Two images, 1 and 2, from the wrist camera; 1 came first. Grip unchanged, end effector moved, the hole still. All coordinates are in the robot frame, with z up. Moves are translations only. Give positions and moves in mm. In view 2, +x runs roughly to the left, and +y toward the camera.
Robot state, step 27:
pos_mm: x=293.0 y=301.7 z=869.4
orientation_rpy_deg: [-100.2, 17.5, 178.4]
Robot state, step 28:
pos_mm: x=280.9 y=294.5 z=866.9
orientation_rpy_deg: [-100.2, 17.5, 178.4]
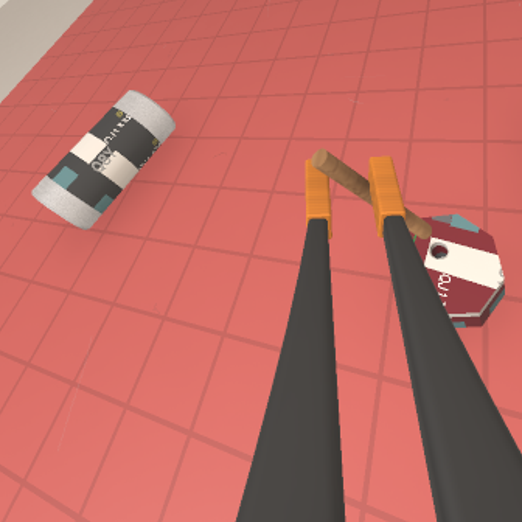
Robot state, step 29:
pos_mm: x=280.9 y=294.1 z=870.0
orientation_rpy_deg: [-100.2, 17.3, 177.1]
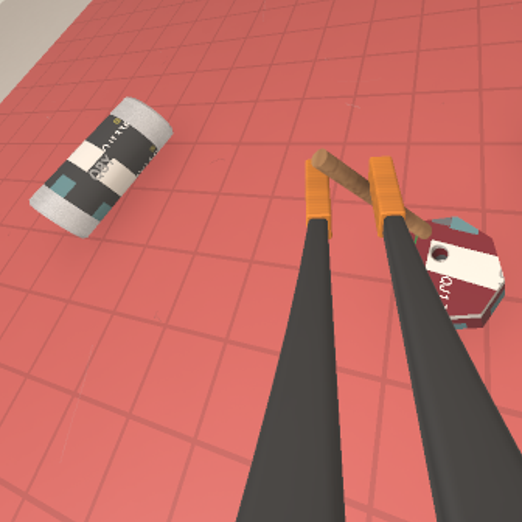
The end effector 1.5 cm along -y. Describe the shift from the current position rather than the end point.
x=0.0 y=-15.0 z=0.0
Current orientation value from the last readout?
[-100.2, 17.3, 177.1]
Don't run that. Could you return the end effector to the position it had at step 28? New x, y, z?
x=280.9 y=294.5 z=866.9
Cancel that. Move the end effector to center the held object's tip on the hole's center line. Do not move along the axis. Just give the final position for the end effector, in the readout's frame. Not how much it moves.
x=277.5 y=293.6 z=870.0
